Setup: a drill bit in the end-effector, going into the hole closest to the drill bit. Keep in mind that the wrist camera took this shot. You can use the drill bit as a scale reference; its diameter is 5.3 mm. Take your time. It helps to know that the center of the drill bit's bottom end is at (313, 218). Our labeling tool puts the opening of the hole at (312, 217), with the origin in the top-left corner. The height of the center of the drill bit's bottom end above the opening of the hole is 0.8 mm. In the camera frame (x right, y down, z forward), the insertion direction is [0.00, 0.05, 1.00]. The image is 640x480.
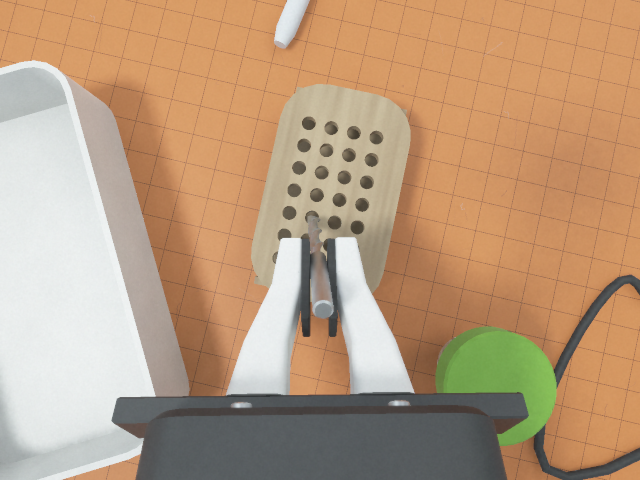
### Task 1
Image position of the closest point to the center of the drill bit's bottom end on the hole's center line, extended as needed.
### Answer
(312, 217)
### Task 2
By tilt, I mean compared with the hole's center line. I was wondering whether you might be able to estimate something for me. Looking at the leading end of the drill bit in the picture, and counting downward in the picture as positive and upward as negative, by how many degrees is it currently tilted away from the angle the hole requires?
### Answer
-24°
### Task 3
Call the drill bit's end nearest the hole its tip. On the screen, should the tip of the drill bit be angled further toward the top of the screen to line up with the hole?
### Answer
No
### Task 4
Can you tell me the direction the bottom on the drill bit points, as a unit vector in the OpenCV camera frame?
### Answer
[-0.05, -0.36, 0.93]
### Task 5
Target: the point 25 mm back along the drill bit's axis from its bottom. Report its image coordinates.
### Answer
(316, 241)
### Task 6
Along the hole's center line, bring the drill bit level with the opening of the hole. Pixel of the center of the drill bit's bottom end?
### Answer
(313, 219)
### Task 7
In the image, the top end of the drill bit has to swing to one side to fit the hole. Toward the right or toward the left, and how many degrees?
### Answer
Toward the left, 2°
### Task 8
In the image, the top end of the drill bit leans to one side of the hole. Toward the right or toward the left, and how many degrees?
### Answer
Toward the right, 2°
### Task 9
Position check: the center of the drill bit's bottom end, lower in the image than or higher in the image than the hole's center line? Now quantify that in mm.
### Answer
1 mm lower
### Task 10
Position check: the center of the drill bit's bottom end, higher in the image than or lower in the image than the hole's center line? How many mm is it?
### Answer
1 mm lower
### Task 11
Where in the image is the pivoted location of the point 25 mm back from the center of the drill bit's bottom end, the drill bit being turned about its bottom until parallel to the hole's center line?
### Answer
(312, 211)
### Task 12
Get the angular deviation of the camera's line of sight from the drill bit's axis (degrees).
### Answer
18
